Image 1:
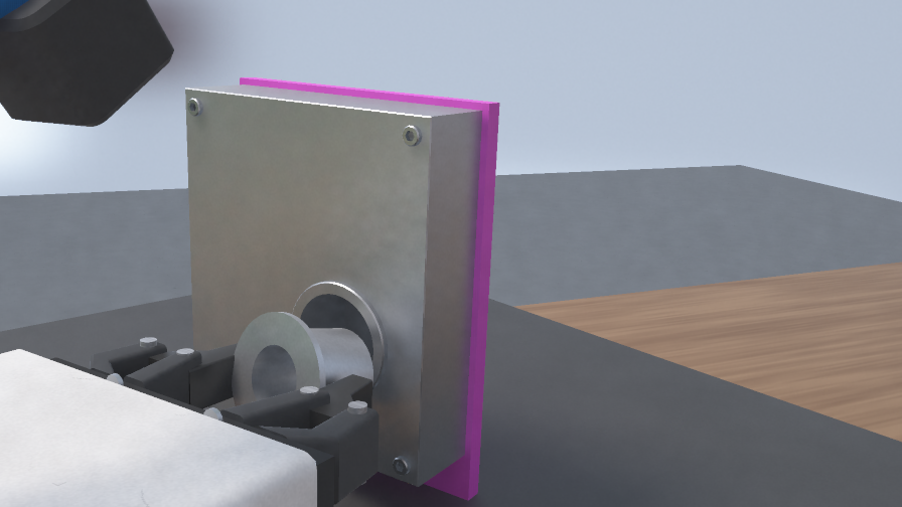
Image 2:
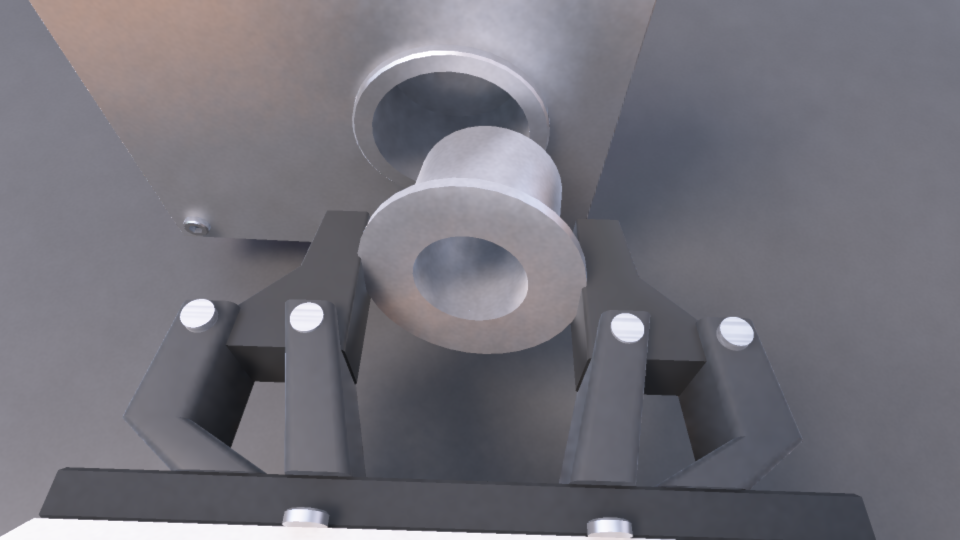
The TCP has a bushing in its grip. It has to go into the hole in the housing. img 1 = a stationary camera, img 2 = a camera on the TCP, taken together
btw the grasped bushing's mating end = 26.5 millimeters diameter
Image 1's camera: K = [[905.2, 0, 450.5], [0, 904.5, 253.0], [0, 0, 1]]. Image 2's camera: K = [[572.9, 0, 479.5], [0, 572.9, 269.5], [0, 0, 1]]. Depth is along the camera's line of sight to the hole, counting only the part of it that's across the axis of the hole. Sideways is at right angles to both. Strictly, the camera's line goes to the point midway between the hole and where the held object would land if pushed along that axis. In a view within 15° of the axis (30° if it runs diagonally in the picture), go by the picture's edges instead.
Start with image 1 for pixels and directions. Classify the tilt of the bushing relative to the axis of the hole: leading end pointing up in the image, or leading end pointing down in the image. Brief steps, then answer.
Leading end at (340, 374)
20 mm back along its center line: (286, 378)
If it were straight, that would be at (291, 396)
The difference has a component of 19.0 px up in the image
At about 3.72 px/mm, that's 19.0 / 3.72 = 5.1 mm
Its back end leans asin(5.1 / 20) = 15° that way, so its leading end points down in the image
Final answer: down
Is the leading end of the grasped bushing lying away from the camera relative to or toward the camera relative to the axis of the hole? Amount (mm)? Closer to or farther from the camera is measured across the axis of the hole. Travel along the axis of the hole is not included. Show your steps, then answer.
Image 1: leading end at (340, 374), hole at (335, 341)
Image 2: leading end at (490, 189), hole at (451, 137)
Let g be the gap along the axis, d the offset away from image 1's camera, and s the offset downward in image 1
s ≈ 9.4 mm
In image 1 it looks 2.2 mm out along the axis: 0.7 g + 0.71 d - 0.02 s = 2.2
In image 2 it looks 8.0 mm across the axis (right is positive): -0.82 d + 0.57 s = 8.0
Solving: g = 6.7 mm, d = -3.2 mm
Final answer: 3.2 mm toward
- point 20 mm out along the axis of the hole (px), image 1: (287, 360)
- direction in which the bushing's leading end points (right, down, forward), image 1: [0.63, 0.05, 0.78]
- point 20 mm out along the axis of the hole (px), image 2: (444, 223)
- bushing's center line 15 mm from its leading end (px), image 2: (478, 241)
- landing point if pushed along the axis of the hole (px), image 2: (490, 163)
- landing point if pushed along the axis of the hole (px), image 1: (354, 367)
